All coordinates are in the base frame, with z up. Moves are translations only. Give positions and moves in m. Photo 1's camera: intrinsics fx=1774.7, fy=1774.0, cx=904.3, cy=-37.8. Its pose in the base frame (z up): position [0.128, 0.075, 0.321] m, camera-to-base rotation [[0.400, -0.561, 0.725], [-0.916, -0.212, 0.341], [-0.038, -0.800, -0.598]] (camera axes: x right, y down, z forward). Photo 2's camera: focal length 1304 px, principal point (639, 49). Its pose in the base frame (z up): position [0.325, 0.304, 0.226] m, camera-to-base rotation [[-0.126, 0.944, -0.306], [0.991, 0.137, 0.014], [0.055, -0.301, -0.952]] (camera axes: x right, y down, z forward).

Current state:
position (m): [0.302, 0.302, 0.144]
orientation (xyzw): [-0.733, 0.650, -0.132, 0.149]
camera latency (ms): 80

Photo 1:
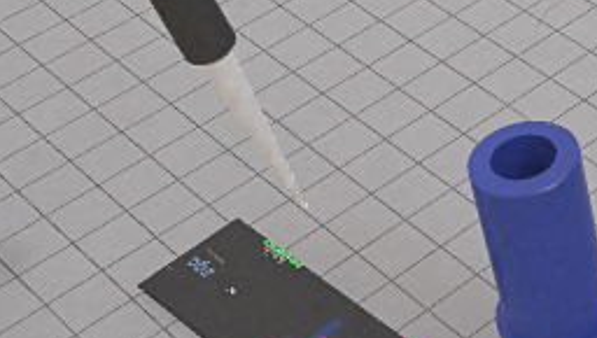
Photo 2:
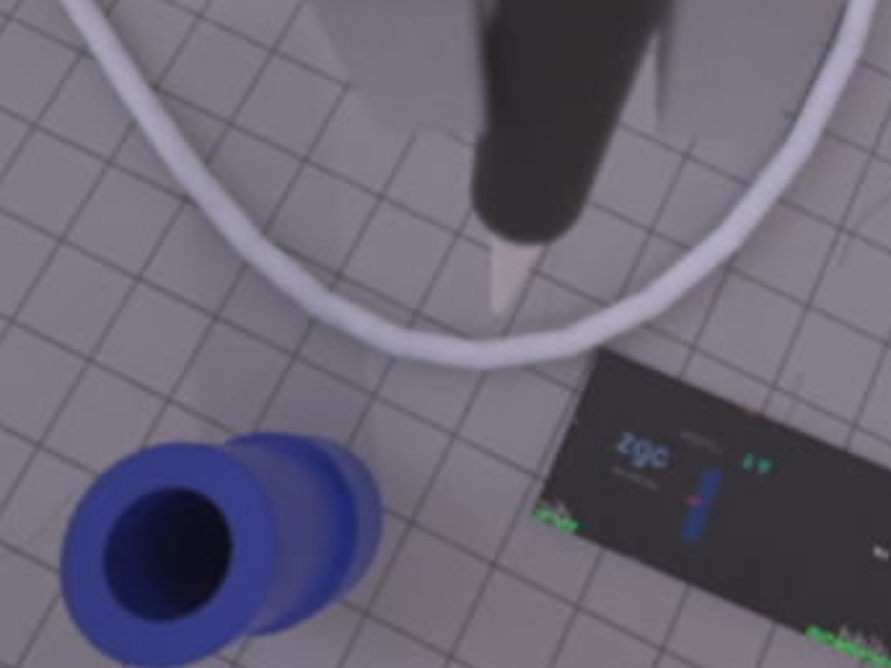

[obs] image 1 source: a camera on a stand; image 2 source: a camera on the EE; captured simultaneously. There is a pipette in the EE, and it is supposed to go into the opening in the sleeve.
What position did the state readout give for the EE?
[0.302, 0.302, 0.144]
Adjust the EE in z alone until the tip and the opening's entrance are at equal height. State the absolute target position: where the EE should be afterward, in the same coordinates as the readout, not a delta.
[0.302, 0.302, 0.142]
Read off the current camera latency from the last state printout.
80 ms
